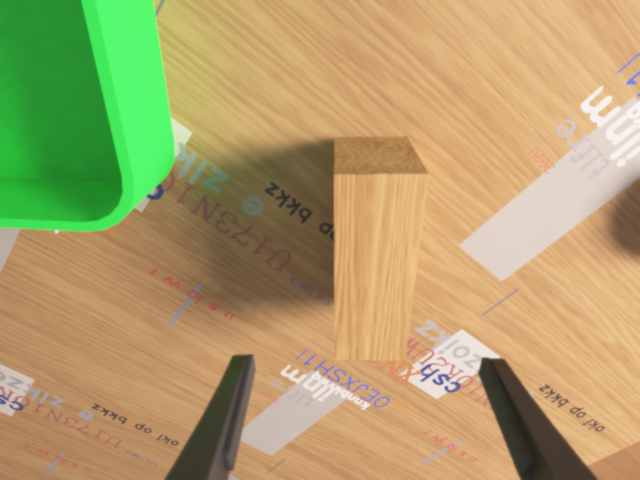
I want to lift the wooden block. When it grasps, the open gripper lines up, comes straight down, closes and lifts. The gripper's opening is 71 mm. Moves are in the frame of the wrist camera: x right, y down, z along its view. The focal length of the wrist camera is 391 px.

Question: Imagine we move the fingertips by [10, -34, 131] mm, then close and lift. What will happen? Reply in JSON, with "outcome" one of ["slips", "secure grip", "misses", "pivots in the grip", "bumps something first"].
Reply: {"outcome": "secure grip"}

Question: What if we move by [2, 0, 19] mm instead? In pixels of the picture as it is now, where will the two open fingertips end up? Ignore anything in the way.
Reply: [268, 345] and [462, 347]

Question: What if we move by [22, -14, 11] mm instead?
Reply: [322, 311] and [530, 313]
